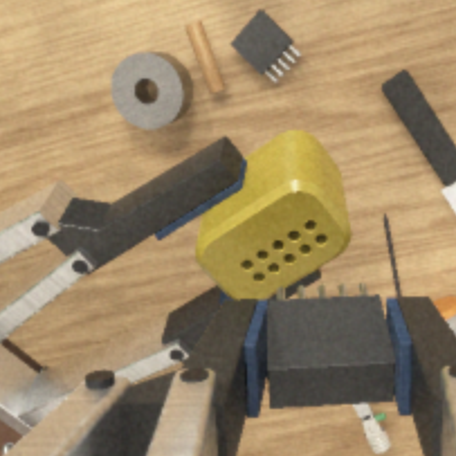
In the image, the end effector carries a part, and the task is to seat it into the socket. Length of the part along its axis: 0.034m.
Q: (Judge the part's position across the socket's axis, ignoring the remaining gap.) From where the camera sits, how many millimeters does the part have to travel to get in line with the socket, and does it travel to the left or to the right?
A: 9.1 mm, to the left

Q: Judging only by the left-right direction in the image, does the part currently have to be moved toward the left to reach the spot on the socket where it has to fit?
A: Yes

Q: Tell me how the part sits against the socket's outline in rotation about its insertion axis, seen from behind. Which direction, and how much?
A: Clockwise, 33.0 degrees

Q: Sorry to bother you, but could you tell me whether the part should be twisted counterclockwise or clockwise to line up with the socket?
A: Counterclockwise

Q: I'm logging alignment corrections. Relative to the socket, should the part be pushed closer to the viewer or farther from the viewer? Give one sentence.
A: It should be pushed closer to the viewer.

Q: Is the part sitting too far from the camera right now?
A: Yes

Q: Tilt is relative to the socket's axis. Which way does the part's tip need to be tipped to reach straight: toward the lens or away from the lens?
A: Toward the lens, by 2.6°.

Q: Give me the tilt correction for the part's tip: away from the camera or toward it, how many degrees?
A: Toward the camera, 2.6°

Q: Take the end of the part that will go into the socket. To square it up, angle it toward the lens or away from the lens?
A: Toward the lens
